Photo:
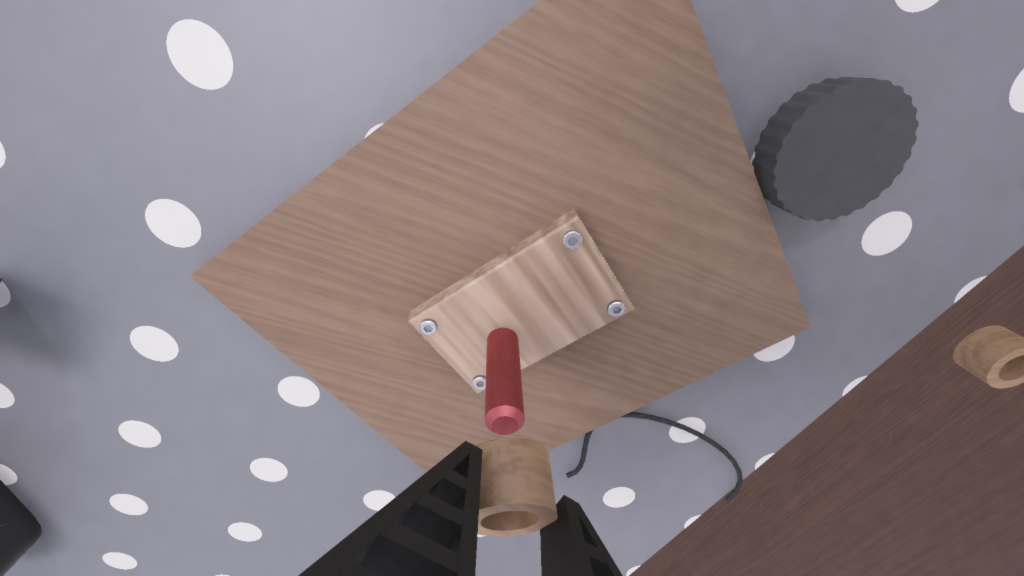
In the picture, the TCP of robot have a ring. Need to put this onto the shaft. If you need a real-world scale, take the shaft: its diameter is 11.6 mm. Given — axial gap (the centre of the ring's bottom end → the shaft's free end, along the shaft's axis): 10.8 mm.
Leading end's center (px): (505, 457)
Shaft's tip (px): (504, 425)
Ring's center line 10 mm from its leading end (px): (508, 498)
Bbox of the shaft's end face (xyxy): [491, 416, 518, 435]
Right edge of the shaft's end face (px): (518, 425)
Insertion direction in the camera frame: [-0.03, -0.48, 0.87]
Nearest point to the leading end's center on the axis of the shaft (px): (505, 458)
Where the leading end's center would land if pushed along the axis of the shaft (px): (505, 425)
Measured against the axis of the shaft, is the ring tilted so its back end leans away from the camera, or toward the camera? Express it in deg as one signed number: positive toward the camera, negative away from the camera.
-15
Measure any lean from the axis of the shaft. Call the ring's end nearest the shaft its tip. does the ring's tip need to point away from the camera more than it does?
yes
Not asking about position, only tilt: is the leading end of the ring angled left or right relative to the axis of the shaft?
Left
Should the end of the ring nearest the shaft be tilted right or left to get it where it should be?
right
